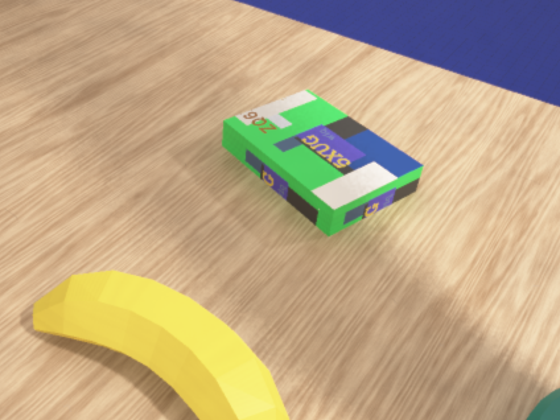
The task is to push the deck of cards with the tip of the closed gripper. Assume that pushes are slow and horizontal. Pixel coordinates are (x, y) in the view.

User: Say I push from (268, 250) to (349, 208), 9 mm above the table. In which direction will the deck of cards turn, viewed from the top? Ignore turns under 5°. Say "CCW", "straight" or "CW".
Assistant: CCW

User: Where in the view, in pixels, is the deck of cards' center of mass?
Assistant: (317, 154)
